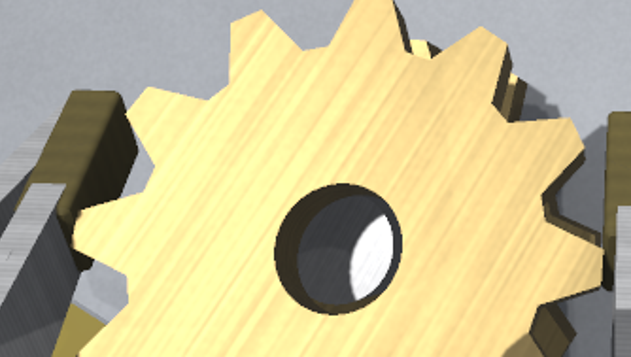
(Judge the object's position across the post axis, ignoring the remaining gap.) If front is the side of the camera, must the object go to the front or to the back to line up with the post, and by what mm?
To the back, 2.9 mm.
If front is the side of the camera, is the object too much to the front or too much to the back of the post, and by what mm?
Too much to the front, 2.9 mm.
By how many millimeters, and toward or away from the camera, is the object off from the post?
2.9 mm toward the camera.
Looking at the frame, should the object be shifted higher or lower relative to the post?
Higher
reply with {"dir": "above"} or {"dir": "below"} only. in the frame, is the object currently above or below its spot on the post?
{"dir": "below"}
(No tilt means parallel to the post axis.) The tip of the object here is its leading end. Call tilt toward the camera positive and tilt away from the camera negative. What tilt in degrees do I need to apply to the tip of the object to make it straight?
+6.0°
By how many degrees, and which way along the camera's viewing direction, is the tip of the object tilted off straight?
6.0° away from the camera
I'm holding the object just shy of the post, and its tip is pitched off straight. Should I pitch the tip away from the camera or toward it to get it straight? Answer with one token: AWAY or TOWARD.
TOWARD
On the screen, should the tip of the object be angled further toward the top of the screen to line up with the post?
Yes
